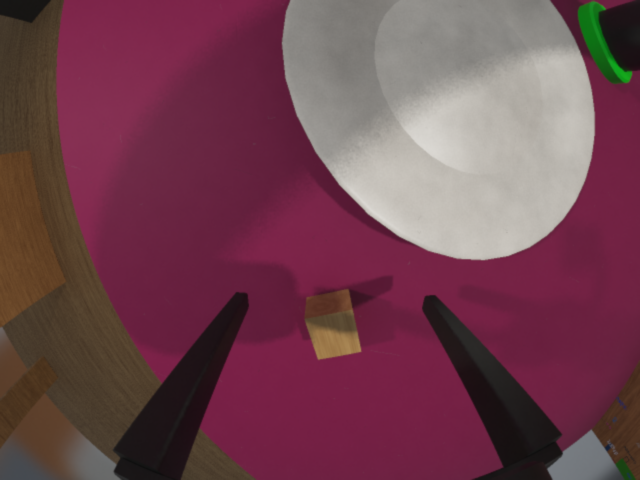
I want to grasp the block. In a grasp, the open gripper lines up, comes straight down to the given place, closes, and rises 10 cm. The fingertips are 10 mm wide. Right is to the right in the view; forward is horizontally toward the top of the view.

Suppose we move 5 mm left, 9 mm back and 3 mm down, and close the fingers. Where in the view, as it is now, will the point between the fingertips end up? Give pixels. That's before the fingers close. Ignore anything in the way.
(326, 315)

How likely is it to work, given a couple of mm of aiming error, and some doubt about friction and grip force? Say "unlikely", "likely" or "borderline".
unlikely
